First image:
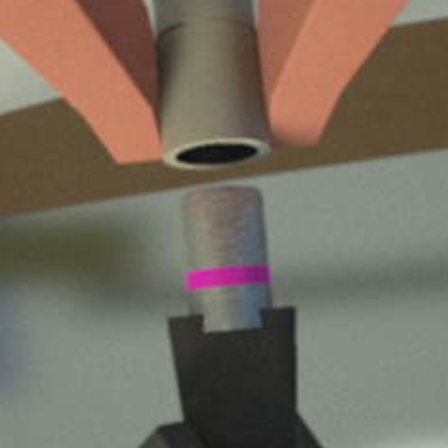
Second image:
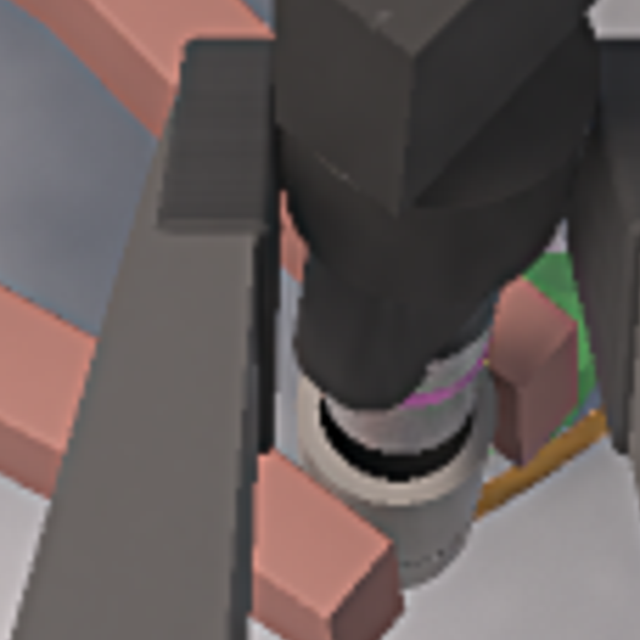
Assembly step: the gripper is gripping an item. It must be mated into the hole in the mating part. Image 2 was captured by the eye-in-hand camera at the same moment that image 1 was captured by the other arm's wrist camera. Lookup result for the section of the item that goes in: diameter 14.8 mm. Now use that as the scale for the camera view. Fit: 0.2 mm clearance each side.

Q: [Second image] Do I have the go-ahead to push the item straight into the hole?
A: Yes. It's lined up and straight, so slide it straight in.
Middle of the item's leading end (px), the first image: (220, 194)
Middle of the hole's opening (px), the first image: (216, 154)
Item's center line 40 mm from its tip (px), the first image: (240, 419)
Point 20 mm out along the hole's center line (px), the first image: (227, 264)
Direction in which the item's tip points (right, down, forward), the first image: [-0.09, -0.99, 0.13]
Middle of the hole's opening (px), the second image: (396, 405)
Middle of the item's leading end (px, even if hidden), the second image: (399, 379)
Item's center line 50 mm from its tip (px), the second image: (428, 142)
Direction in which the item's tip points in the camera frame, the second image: [-0.01, 0.48, 0.88]
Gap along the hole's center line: 7.4 mm
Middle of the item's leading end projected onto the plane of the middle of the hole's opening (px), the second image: (396, 405)
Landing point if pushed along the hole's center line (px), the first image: (217, 154)
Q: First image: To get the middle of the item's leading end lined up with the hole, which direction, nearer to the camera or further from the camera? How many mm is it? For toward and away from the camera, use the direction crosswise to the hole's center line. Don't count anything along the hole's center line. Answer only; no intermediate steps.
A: 0.0 mm
